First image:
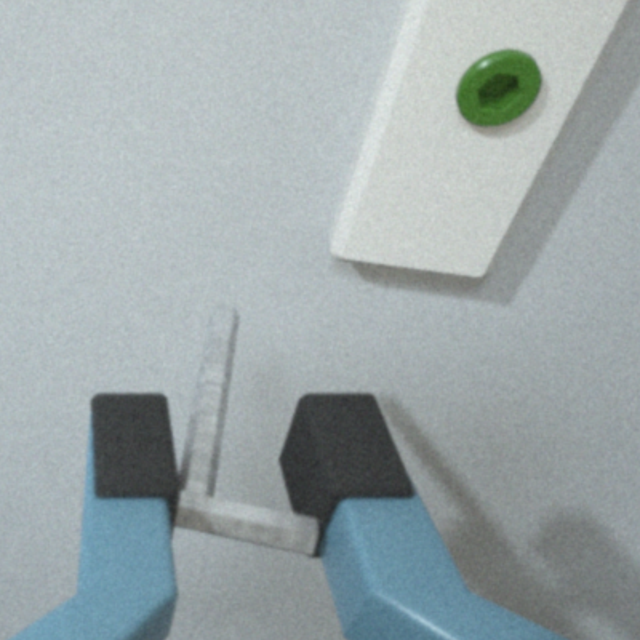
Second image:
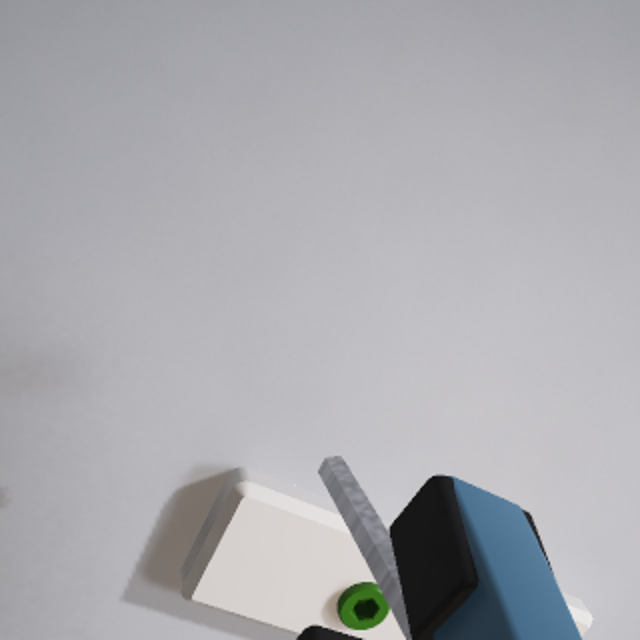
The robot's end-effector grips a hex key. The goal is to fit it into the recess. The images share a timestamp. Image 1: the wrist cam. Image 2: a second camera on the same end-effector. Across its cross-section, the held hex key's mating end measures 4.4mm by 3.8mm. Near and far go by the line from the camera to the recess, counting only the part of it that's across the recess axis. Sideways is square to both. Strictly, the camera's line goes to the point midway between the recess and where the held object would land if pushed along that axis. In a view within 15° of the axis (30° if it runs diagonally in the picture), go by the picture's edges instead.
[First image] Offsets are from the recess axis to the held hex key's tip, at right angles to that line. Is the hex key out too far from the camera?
Yes
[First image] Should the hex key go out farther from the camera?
No
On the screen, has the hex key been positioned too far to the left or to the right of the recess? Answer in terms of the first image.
It has been positioned too far to the left.
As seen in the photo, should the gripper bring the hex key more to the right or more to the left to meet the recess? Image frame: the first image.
It should bring it more to the right.
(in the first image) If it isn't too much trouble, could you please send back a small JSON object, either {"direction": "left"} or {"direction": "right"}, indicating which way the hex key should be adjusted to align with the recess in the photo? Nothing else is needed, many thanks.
{"direction": "right"}
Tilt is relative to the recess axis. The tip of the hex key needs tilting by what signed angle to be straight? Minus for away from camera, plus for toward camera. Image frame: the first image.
+3°
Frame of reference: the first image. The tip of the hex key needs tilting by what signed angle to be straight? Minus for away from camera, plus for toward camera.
+3°
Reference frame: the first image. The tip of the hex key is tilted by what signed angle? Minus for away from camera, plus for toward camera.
-3°
